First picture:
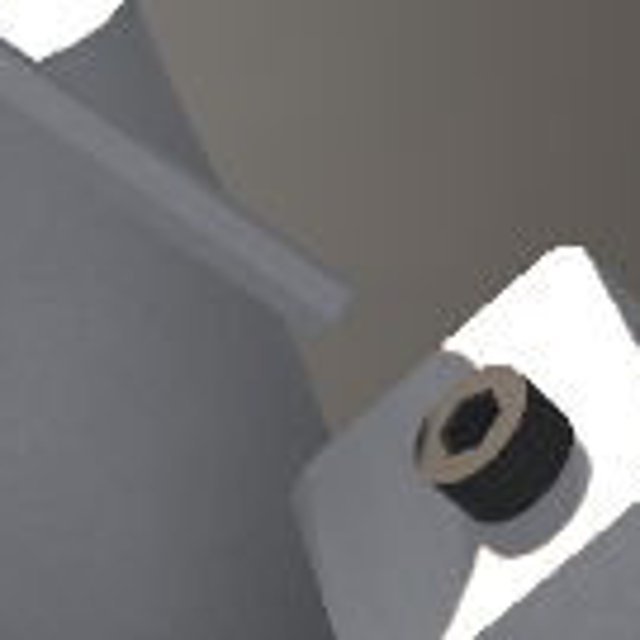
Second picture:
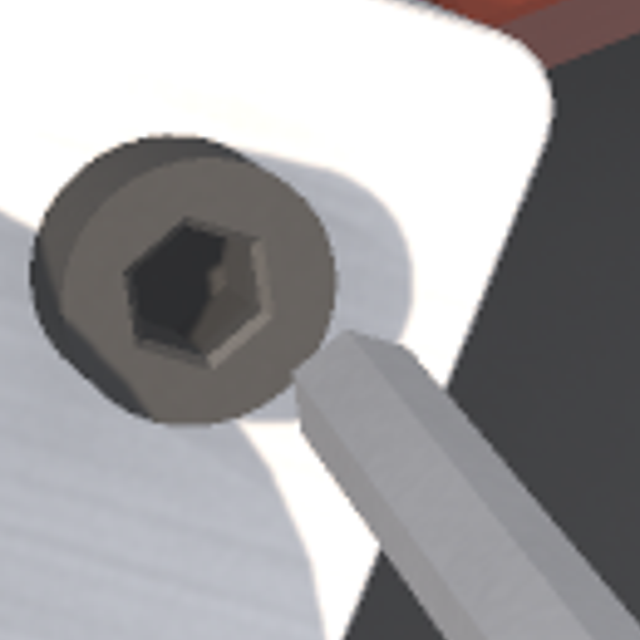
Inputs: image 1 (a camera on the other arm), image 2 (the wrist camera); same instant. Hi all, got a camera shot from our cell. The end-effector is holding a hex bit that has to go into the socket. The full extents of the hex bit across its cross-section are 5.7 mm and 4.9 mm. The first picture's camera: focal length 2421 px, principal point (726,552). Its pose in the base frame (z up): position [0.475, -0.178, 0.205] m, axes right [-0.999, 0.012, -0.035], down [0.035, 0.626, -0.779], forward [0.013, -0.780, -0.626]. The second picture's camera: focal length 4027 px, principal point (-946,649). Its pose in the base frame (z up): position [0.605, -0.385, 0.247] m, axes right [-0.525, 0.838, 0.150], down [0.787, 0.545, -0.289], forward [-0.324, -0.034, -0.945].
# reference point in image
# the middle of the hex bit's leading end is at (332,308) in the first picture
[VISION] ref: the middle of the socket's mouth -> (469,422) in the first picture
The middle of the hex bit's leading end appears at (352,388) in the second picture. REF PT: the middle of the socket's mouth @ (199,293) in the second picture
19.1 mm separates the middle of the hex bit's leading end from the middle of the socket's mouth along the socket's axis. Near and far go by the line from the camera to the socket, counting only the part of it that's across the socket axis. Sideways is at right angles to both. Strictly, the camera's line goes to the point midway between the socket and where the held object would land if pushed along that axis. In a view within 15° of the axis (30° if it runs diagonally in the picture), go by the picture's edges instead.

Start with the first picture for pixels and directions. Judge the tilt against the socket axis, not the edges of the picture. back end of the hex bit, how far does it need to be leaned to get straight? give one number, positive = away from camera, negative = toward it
-2°

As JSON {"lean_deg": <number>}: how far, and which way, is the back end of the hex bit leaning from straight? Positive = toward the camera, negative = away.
{"lean_deg": -2}

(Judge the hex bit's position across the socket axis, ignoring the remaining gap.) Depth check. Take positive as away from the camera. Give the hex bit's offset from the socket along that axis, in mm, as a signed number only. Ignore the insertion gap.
-2

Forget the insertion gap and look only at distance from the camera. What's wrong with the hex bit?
Too close to the camera.

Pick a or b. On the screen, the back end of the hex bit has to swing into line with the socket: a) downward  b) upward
b

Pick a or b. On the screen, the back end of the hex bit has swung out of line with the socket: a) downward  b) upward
a
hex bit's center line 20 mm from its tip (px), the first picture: (143,178)
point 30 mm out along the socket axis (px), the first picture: (236,222)
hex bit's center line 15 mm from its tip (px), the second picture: (443,506)
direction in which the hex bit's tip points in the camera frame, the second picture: [0.06, -0.37, 0.93]
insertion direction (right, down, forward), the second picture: [0.02, -0.28, 0.96]
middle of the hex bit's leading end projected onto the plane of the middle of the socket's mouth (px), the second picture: (234,299)
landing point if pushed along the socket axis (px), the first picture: (476,431)

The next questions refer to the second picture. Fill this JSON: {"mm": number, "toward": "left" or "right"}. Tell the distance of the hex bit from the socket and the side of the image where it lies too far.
{"mm": 2, "toward": "right"}

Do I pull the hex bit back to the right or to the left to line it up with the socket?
left
